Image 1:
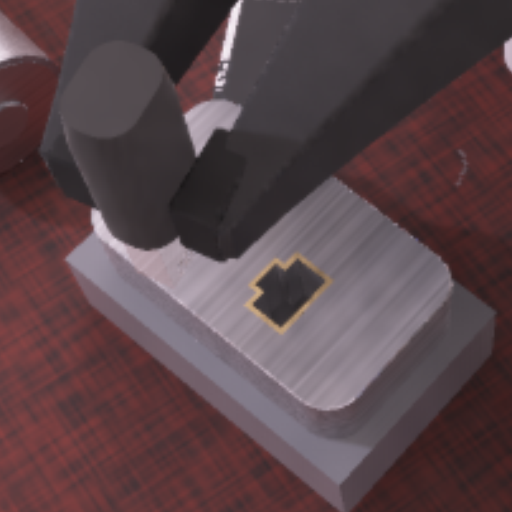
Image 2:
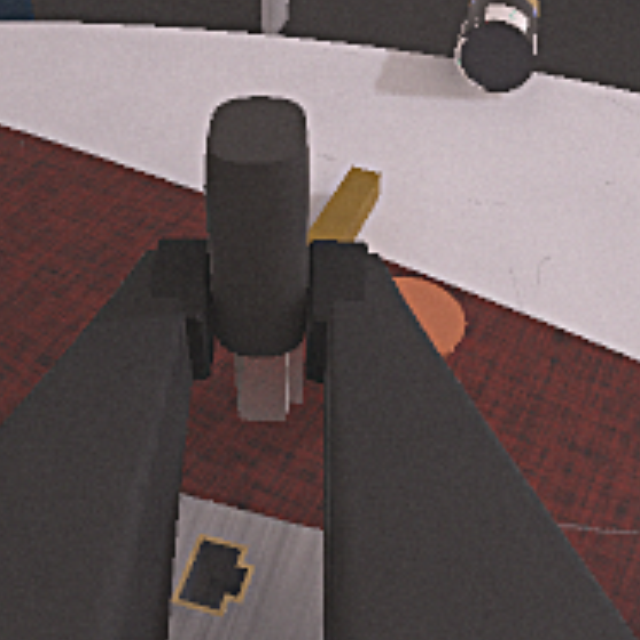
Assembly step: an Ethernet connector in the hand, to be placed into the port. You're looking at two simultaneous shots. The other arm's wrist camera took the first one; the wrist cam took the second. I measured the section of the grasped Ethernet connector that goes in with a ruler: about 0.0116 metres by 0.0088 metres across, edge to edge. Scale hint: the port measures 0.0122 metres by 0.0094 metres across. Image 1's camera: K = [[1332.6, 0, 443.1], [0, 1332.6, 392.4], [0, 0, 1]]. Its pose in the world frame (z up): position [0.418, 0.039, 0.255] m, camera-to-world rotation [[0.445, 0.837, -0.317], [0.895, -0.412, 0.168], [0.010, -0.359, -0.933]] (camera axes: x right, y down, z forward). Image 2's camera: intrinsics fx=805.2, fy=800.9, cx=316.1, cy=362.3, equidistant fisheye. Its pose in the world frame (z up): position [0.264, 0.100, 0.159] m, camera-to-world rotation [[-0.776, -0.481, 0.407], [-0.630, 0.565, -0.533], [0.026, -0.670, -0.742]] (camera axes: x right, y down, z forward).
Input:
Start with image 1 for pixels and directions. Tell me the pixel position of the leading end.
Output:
(174, 250)

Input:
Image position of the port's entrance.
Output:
(289, 292)

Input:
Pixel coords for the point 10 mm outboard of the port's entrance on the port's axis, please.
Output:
(283, 268)

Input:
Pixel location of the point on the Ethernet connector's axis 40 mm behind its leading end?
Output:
(118, 106)

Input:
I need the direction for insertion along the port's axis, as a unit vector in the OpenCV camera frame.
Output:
[-0.01, 0.36, 0.93]

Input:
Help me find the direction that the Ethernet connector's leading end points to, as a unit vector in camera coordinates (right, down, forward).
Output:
[-0.01, 0.36, 0.93]

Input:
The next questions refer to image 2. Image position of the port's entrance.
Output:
(210, 574)

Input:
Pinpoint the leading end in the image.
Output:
(264, 390)

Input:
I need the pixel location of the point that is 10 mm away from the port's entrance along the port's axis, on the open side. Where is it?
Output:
(205, 545)

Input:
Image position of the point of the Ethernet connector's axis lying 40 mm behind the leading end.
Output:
(257, 156)

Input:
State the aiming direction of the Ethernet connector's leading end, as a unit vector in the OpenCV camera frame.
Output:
[-0.03, 0.67, 0.74]

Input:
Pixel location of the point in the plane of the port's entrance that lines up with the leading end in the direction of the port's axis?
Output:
(269, 508)

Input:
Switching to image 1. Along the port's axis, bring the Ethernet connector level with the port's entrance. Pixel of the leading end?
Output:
(207, 335)

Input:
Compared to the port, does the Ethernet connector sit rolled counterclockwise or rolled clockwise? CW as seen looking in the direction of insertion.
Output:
Counterclockwise

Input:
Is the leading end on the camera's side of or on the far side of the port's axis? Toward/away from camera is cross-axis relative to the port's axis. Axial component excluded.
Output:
Camera's side

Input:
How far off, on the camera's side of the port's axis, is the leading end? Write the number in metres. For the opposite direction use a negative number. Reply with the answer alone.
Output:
0.0035

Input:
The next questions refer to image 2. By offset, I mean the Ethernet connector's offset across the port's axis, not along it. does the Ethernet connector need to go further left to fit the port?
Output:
yes

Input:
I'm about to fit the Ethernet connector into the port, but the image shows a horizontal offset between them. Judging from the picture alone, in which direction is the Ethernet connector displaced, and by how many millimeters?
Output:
Right, 11.3 mm.

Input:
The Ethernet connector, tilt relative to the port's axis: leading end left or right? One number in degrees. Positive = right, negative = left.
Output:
0
